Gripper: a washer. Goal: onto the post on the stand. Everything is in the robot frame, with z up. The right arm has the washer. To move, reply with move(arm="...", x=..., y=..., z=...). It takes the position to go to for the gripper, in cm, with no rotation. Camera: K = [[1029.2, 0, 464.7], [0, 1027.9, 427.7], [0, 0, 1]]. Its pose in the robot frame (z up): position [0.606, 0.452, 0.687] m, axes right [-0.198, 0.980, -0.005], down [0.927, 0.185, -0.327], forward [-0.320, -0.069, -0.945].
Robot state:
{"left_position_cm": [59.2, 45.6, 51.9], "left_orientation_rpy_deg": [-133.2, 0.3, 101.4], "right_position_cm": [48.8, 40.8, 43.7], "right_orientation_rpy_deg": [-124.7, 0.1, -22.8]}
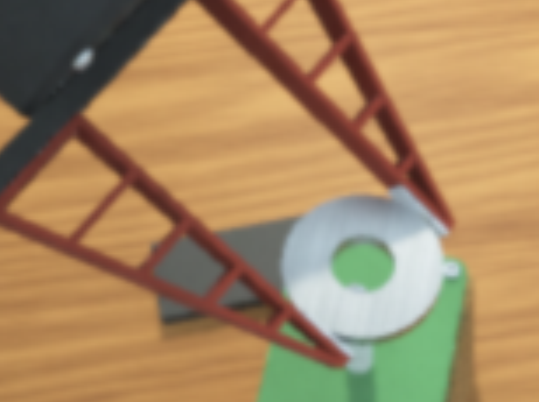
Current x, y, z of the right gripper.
[48.8, 40.8, 43.7]
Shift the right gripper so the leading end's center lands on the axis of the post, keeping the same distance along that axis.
move(arm="right", x=49.2, y=40.6, z=43.7)
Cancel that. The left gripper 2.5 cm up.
move(arm="left", x=59.2, y=45.6, z=54.4)
